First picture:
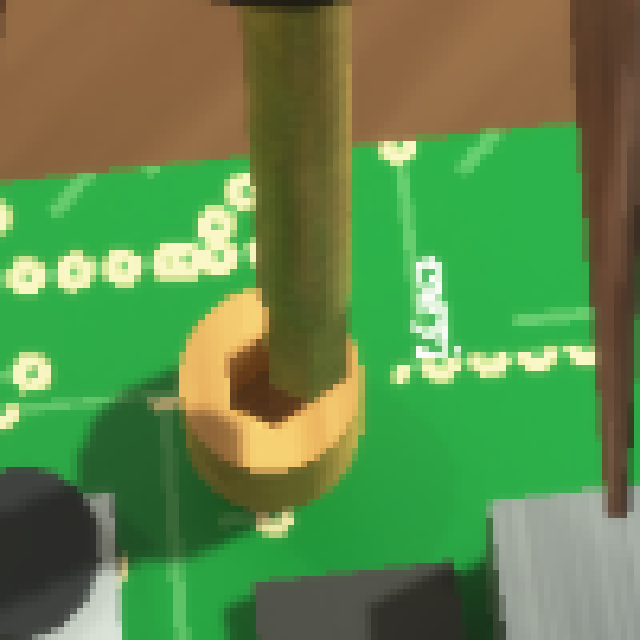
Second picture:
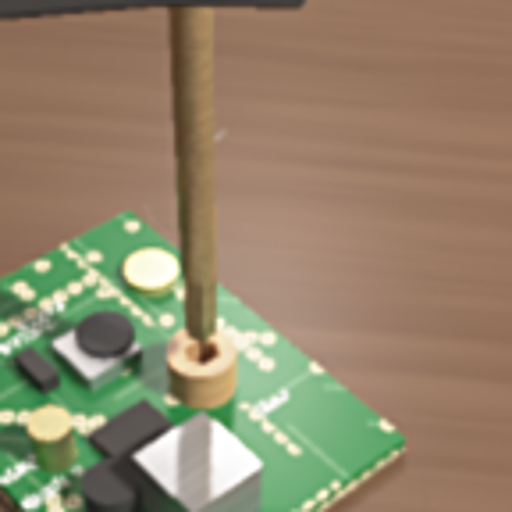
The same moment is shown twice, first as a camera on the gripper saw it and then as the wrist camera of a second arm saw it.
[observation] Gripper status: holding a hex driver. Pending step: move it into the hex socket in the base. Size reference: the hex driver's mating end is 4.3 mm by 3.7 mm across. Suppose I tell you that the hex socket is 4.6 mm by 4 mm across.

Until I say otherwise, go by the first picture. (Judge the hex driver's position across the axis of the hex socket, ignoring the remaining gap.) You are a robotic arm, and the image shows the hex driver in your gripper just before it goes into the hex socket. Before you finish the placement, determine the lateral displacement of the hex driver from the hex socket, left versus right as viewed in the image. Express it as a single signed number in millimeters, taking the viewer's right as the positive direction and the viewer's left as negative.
+1.8 mm

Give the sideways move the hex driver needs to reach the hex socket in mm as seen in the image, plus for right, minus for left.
-1.8 mm

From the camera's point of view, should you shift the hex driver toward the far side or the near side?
The far side

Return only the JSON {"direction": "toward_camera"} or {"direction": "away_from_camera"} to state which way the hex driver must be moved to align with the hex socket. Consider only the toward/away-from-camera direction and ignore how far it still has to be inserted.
{"direction": "away_from_camera"}

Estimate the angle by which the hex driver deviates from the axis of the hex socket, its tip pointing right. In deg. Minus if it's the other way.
0

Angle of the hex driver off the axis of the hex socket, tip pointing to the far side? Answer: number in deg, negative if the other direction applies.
0
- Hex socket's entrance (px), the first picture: (270, 377)
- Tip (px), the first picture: (307, 360)
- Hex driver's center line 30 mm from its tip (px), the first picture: (298, 102)
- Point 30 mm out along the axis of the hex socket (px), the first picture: (255, 130)
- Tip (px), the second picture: (200, 331)
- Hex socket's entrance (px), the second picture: (201, 350)
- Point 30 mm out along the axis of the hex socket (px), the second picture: (194, 160)
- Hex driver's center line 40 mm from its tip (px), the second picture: (191, 45)
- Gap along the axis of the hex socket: 5.8 mm
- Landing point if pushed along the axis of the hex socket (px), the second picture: (201, 363)
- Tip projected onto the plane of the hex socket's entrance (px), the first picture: (309, 402)
